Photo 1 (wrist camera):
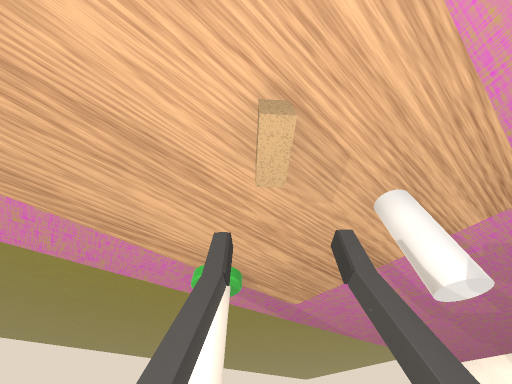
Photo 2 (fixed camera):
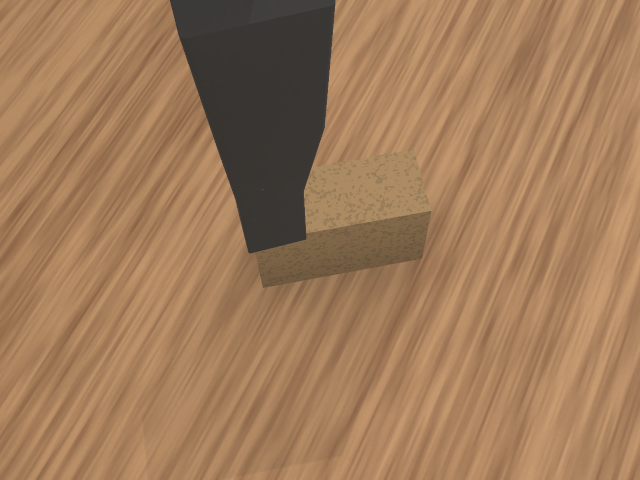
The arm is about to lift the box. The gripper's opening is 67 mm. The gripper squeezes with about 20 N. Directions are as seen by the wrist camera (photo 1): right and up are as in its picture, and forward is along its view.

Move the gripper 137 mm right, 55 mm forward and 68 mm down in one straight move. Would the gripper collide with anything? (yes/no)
yes

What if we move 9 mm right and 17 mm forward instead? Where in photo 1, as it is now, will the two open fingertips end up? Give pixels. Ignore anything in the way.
[246, 234] and [335, 232]

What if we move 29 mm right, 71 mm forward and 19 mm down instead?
[268, 241] and [334, 240]

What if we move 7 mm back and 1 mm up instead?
[230, 241] and [336, 239]

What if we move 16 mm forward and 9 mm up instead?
[234, 222] and [324, 220]
